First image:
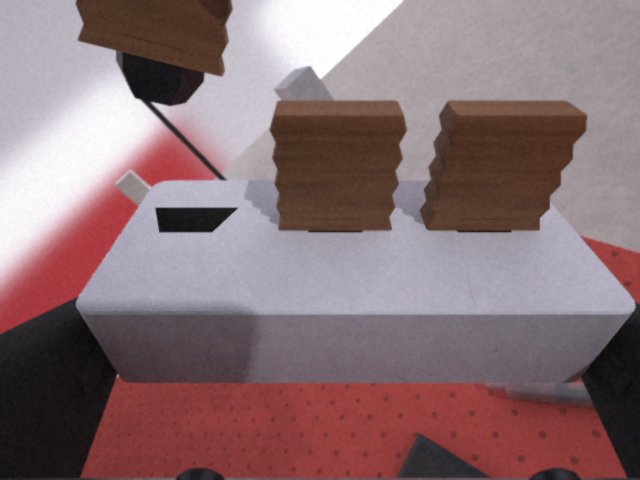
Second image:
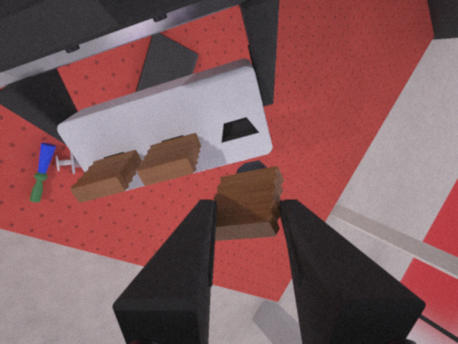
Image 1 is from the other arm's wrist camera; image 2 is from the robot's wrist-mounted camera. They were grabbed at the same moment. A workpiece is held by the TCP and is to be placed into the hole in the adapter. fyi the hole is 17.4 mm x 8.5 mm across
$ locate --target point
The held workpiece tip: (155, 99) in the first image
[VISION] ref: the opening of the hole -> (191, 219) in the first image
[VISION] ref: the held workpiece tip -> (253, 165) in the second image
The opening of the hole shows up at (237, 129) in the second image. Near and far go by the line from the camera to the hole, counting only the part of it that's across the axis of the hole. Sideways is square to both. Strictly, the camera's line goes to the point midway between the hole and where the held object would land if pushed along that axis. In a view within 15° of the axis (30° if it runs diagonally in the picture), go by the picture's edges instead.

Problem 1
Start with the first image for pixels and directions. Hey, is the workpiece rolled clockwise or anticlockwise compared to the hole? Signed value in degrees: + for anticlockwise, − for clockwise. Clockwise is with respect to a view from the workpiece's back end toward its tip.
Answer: 7
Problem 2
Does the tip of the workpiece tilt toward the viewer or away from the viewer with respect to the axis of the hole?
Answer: toward
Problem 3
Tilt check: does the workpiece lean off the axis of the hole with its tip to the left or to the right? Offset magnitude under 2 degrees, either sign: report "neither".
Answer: left
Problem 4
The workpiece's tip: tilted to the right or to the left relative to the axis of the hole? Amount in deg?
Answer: 17 degrees left
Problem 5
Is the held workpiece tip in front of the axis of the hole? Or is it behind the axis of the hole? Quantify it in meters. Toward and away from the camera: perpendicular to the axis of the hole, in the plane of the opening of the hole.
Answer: 0.008 m behind
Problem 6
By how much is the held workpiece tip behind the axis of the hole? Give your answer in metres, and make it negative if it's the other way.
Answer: 0.008
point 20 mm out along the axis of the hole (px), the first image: (165, 121)
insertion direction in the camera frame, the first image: [0.00, 0.78, 0.63]
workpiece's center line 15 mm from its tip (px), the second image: (247, 195)
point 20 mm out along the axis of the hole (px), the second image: (239, 150)
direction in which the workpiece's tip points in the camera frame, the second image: [0.21, -0.67, 0.71]
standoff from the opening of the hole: 0.021 m
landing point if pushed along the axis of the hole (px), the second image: (250, 141)
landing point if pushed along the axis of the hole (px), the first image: (183, 199)
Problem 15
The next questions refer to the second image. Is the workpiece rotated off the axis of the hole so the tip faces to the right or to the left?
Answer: right
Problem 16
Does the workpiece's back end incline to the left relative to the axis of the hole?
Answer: yes
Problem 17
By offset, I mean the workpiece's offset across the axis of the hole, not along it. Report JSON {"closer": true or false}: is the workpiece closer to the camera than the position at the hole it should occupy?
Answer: {"closer": false}
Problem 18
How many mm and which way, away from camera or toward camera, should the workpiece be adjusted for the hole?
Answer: 6 mm toward the camera.
